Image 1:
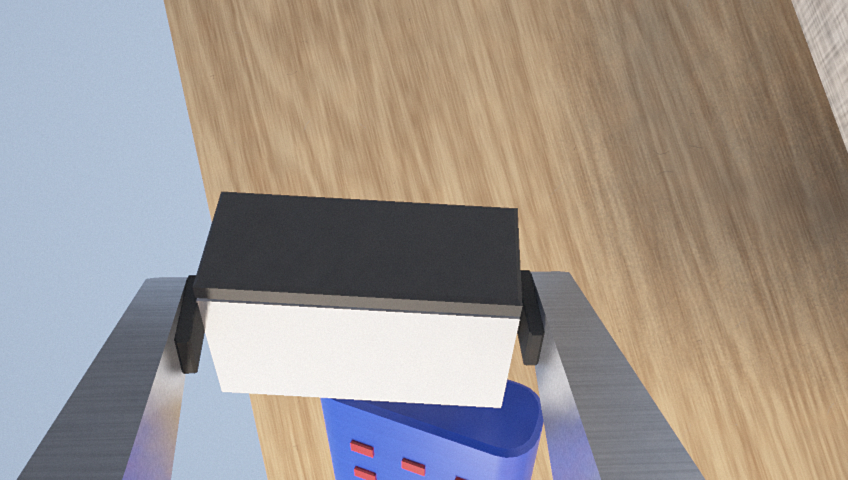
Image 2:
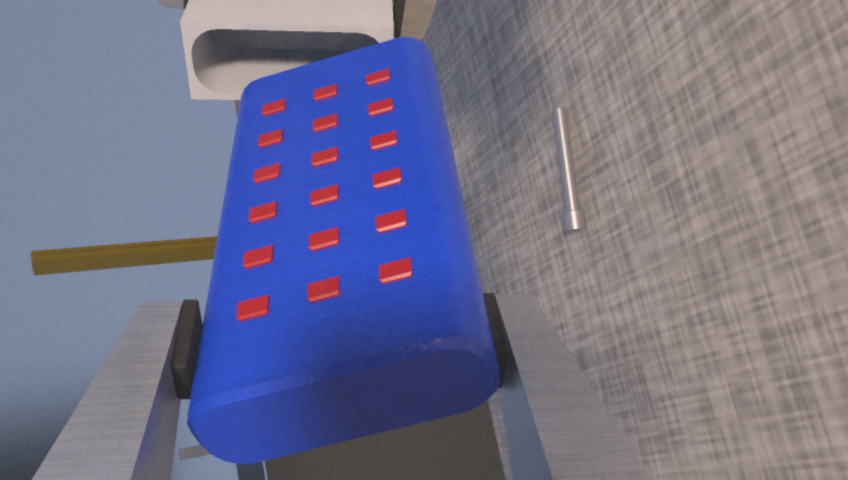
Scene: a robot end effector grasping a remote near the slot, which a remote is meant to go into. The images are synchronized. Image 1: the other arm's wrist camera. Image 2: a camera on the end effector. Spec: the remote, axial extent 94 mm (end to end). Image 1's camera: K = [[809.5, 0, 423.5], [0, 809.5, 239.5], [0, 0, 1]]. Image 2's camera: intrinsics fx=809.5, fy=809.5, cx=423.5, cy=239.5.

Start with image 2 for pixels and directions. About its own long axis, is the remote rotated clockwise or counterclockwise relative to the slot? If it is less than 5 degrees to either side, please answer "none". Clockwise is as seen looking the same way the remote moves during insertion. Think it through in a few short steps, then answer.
Across its tip, its midline runs from [250, 112] to [428, 61]
Matched to the slot, that would run from [243, 86] to [431, 87]
So it's rolled about 18° counterclockwise
Answer: counterclockwise

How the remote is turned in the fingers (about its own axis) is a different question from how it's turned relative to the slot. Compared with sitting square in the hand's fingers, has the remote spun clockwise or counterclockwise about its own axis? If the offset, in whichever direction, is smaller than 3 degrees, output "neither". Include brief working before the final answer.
Across its tip, its midline runs from [250, 112] to [428, 61]
Square in the fingers, that would run from [243, 86] to [431, 87]
So it's rolled about 18° counterclockwise
Answer: counterclockwise

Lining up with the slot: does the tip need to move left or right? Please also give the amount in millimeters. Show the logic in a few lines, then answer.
Tip at [338, 87], slot at [290, 64]
Gap along the axis ≈ 11.4 mm
Pushed straight in, it lands at [340, 64]
Its miss has a component of 49.8 px right
Scale that way ≈ 4.18 px/mm
Offset = 49.8 / 4.18 = 11.9 mm
Answer: 11.9 mm left

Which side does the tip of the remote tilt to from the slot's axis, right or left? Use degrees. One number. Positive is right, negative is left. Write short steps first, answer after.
Tip at [338, 87]
50 mm back along its center line: [340, 221]
If it were straight, that would be at [330, 220]
The difference has a component of 10.0 px right
At about 5.44 px/mm, that's 10.0 / 5.44 = 1.8 mm
Its back end leans asin(1.8 / 50) = 2° that way, so its tip points left
Answer: -2

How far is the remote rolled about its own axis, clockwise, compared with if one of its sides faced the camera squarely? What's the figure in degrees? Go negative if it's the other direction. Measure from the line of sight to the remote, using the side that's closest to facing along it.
-18
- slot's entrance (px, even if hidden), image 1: [366, 351]
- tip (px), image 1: [428, 388]
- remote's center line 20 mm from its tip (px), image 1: [428, 438]
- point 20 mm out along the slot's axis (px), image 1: [368, 406]
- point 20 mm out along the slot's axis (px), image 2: [283, 106]
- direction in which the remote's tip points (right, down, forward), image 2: [-0.09, -0.64, 0.76]
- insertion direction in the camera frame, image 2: [-0.05, -0.64, 0.77]
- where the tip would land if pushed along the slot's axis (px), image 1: [431, 356]

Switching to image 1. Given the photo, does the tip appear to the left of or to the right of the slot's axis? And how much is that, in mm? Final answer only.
12.0 mm right

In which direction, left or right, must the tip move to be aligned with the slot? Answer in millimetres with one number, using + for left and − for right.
12.0
